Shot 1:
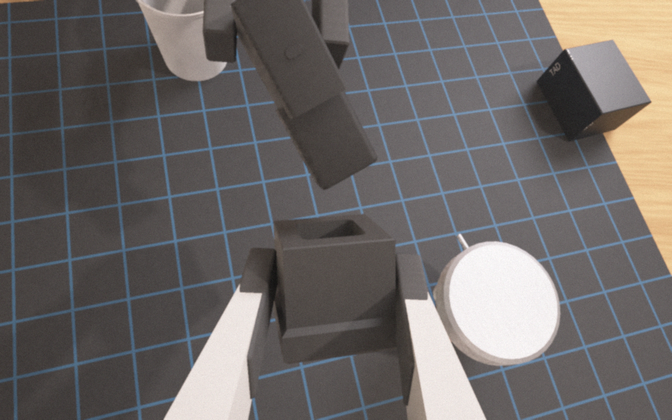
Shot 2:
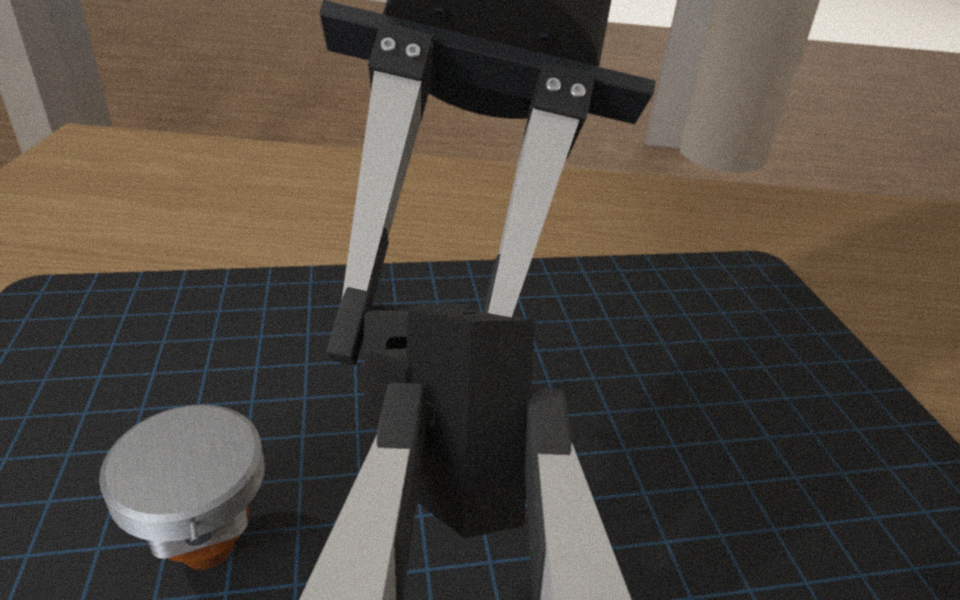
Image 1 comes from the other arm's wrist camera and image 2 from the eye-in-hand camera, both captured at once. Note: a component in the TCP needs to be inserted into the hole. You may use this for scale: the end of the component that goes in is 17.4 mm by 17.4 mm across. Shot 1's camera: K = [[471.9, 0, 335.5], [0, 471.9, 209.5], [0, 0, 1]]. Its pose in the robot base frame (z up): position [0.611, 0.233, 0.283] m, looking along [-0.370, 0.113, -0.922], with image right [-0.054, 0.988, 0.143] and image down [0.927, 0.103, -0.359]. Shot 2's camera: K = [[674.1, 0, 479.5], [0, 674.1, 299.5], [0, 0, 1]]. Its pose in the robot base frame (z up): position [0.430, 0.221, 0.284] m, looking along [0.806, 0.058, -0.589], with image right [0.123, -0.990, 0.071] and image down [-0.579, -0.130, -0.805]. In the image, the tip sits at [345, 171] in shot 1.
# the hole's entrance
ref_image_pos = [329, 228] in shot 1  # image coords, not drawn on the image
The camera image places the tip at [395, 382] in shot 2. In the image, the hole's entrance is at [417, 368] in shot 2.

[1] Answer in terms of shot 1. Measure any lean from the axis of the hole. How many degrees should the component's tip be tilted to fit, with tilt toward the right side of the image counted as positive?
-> -26°

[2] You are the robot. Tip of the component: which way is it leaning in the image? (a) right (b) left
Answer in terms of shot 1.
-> a

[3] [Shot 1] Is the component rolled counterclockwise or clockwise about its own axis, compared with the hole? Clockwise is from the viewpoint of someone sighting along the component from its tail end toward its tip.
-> Clockwise

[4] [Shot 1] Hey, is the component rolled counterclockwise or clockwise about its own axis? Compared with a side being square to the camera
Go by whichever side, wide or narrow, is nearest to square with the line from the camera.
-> Counterclockwise

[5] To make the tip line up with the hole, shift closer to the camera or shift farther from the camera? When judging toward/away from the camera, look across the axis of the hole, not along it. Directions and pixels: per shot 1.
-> Closer

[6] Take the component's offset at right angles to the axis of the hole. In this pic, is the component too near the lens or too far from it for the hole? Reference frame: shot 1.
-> Too far

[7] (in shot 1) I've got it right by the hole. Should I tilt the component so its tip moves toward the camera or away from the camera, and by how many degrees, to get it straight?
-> Tip toward the camera, 4°

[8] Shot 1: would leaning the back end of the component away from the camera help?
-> yes

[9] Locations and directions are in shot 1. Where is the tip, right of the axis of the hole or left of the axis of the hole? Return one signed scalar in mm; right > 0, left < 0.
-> 5.1

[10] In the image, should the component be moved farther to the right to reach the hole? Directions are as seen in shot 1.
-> No

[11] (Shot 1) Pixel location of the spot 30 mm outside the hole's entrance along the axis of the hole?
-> [325, 120]

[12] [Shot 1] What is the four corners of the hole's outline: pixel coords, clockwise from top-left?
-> [294, 223], [352, 219], [367, 234], [302, 240]

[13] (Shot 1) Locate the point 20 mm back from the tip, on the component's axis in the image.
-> [311, 107]

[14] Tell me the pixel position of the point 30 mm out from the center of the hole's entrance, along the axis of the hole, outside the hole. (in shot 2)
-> [417, 387]

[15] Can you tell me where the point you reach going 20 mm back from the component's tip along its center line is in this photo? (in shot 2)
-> [432, 398]

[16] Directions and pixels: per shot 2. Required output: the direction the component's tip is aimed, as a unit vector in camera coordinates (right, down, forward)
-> [-0.52, -0.08, 0.85]

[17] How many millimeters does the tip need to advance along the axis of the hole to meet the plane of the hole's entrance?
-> 15.8 mm

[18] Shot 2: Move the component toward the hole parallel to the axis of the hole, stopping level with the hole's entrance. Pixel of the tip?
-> [397, 372]

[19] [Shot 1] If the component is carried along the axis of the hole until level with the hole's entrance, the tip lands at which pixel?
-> [347, 226]

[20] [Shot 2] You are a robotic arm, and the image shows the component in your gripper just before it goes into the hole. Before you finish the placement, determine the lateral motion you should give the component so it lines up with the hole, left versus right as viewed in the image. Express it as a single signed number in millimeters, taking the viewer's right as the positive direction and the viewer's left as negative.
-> +5.5 mm

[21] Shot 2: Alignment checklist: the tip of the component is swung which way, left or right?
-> left

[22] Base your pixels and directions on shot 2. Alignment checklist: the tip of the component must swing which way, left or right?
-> right
